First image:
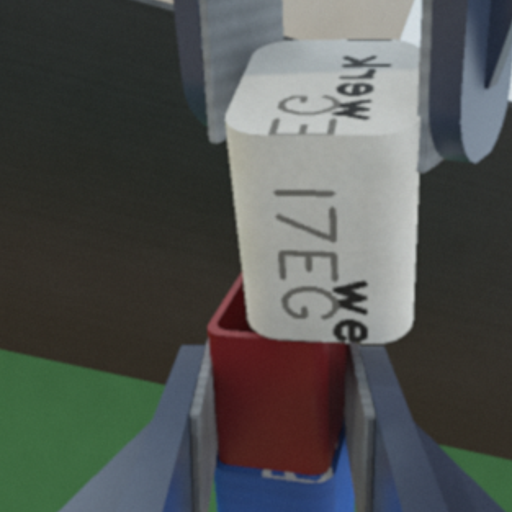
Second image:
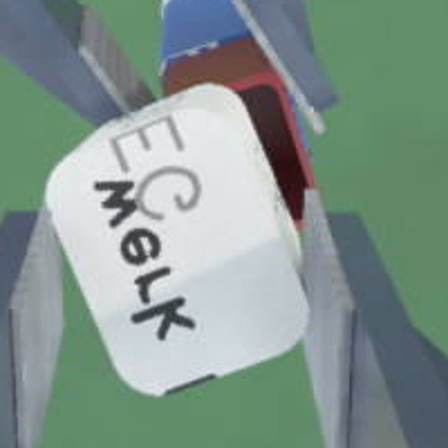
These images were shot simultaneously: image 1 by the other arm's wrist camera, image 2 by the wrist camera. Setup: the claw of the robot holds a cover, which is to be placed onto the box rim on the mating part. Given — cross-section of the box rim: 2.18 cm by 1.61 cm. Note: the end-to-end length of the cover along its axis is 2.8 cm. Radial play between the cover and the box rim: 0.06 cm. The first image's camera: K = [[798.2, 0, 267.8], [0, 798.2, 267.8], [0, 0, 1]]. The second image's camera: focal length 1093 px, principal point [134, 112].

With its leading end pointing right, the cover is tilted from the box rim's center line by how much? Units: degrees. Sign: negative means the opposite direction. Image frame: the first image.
+1
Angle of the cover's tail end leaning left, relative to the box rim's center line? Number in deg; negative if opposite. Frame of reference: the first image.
+1
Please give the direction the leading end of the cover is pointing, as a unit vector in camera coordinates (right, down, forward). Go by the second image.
[0.12, -0.11, 0.99]
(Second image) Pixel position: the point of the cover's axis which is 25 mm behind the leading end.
[178, 246]
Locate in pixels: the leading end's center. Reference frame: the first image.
[335, 278]
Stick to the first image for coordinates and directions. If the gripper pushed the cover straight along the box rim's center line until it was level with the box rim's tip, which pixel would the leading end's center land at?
[335, 299]
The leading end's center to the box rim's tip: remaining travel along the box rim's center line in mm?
3 mm
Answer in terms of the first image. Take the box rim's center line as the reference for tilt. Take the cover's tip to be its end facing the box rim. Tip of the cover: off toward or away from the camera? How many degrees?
Away, 11°
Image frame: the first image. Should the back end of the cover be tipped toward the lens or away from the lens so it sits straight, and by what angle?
Away from the lens, 11°
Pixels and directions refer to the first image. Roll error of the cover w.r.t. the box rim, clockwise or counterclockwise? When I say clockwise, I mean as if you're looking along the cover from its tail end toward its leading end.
counterclockwise
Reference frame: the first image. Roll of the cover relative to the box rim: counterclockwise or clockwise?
counterclockwise
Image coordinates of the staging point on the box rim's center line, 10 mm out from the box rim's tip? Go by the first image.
[279, 233]
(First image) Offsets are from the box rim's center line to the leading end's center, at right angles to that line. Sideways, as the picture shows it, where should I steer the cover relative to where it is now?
Further left
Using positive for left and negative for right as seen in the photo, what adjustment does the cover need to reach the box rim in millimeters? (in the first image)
+7 mm
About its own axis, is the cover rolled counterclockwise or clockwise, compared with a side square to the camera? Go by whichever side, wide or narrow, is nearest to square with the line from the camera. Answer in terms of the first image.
clockwise
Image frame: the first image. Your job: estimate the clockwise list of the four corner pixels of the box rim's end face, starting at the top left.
[247, 263], [351, 270], [325, 344], [202, 333]
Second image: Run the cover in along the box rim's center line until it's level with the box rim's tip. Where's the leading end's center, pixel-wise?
[193, 191]
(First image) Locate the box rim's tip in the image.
[282, 299]
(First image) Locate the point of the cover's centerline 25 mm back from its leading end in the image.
[330, 108]
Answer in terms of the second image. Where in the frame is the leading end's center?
[194, 200]
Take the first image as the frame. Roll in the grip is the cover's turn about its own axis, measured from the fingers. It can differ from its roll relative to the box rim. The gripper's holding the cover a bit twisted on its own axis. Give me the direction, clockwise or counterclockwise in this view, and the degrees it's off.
Counterclockwise, 23°
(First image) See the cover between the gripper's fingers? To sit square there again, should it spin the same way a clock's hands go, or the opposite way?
It should spin the same way as a clock's hands, by 23°.
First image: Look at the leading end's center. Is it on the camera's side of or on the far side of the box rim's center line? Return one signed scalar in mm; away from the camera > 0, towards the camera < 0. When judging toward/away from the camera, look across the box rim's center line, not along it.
0
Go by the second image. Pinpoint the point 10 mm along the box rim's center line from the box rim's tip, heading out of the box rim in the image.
[248, 193]
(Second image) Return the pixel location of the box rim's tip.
[243, 165]
